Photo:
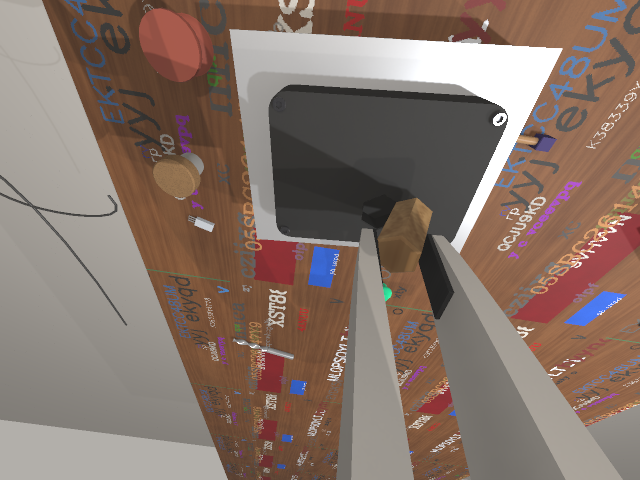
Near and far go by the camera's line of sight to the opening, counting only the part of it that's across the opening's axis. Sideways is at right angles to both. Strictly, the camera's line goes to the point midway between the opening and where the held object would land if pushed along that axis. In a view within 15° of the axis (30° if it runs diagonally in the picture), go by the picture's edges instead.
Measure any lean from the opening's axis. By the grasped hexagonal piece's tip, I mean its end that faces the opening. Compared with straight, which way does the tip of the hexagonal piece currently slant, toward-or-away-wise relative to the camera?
Away from the camera
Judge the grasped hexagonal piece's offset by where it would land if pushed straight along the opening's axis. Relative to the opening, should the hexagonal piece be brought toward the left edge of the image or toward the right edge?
It should be brought toward the left edge.
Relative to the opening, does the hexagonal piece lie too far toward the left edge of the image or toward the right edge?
It lies too far toward the right edge.
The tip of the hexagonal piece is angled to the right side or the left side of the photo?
It is angled to the right side.
